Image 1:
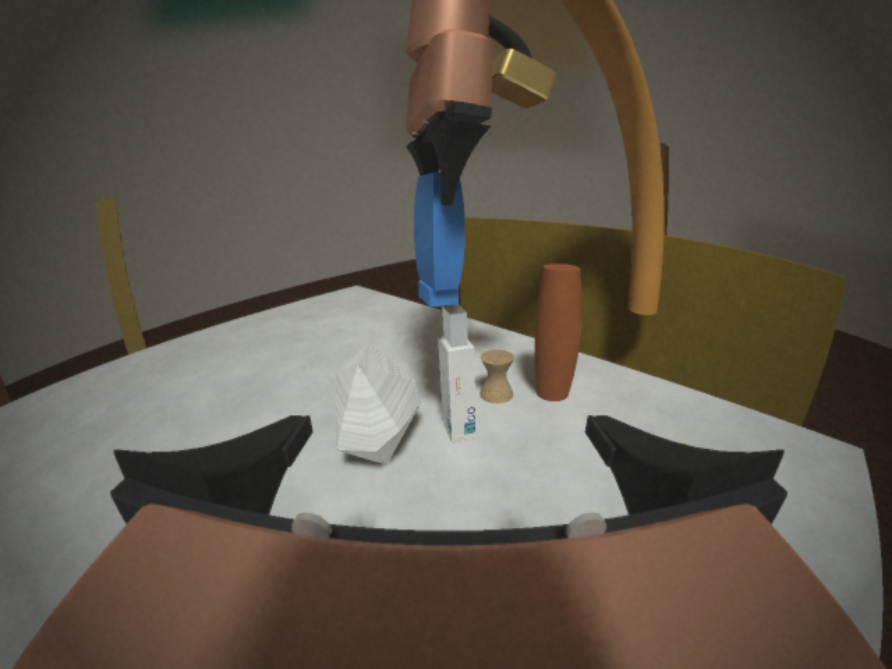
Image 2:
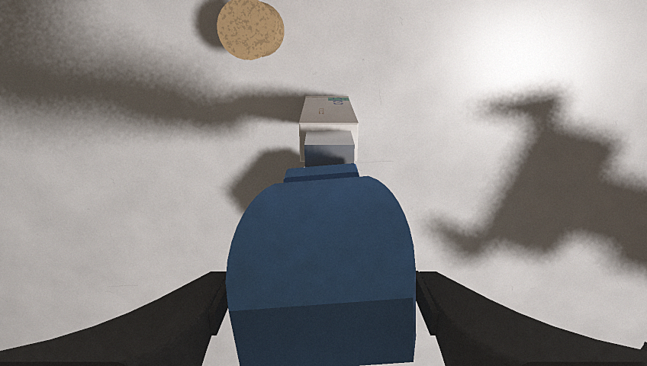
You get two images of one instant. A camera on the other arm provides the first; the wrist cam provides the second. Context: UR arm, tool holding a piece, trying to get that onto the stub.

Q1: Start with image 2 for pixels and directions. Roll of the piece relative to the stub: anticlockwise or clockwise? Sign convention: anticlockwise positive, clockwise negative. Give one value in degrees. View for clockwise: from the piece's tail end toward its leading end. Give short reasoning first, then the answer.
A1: Across its leading end, its midline runs from (288, 191) to (357, 185)
Matched to the stub, that would run from (288, 188) to (357, 188)
So it's rolled about 5° anticlockwise
Answer: 5
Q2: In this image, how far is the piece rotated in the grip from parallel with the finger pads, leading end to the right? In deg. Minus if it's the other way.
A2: 0
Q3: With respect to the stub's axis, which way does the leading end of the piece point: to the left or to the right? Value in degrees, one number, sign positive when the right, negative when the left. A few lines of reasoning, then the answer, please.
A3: Leading end at (323, 188)
50 mm back along its center line: (323, 254)
If it were straight, that would be at (323, 261)
The difference has a component of 0.4 px to the right
At about 3.8 px/mm, that's 0.4 / 3.8 = 0.1 mm
Its tail end leans asin(0.1 / 50) = 0° that way
Answer: 0
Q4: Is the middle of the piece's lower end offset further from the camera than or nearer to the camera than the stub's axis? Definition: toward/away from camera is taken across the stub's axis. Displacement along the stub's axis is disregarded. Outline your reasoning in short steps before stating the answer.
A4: Image 2: leading end at (323, 188), stub at (329, 158)
Image 1: leading end at (437, 300), stub at (454, 309)
Let g be the gap along the axis, d the offset away from image 2's camera, and s the offset to the right in image 2
s ≈ -2.8 mm
In image 2 it looks 11.4 mm out along the axis: 0.31 g + 0.95 d + 0.03 s = 11.4
In image 1 it looks 6.2 mm out along the axis: 0.95 g - 0.09 d - 0.3 s = 6.2
Solving: g = 6.6 mm, d = 9.9 mm
Answer: further
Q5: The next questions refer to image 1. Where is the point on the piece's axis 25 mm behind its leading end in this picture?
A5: (437, 262)
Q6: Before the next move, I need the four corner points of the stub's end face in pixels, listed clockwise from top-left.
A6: (442, 306), (458, 304), (467, 312), (449, 314)
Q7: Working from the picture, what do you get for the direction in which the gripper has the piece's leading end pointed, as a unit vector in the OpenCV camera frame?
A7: [0.00, 0.93, 0.37]
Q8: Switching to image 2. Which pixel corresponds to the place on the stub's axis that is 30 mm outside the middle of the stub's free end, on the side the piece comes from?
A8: (331, 187)
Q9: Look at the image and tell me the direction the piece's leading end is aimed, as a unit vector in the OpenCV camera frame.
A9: [0.00, -0.33, 0.94]
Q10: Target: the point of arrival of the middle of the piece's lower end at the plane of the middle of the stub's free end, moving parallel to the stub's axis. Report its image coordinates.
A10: (323, 182)
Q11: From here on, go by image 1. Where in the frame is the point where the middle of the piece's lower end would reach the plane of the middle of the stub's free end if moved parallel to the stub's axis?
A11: (438, 310)
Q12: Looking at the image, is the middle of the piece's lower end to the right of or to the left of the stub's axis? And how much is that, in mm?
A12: 10.3 mm left
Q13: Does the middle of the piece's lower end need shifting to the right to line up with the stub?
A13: yes
